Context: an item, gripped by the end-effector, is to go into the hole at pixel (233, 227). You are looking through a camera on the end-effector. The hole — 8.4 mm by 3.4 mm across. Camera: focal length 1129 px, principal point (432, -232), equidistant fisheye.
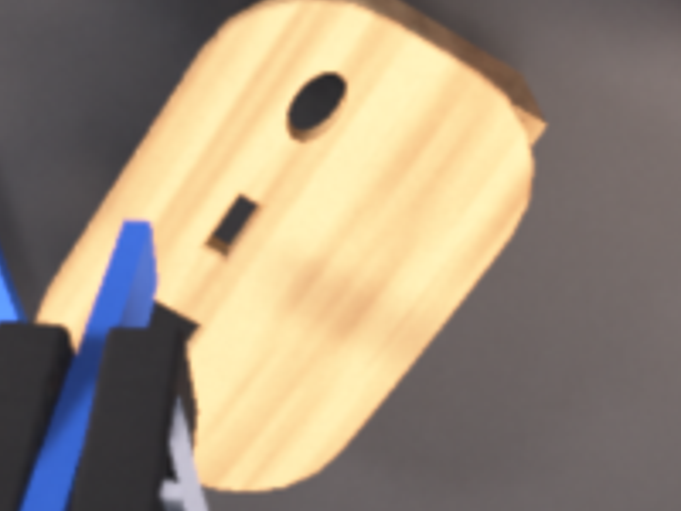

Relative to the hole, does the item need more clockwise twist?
Yes.
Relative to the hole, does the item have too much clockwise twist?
No.
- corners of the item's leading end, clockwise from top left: (123, 219), (151, 220), (158, 283), (131, 282)
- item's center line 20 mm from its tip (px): (108, 355)
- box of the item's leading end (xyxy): [123, 219, 158, 283]
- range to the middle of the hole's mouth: 13.6 cm
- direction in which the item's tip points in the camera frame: [-0.08, -0.11, 0.99]
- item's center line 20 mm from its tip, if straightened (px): (108, 348)
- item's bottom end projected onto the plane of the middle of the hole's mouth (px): (154, 213)
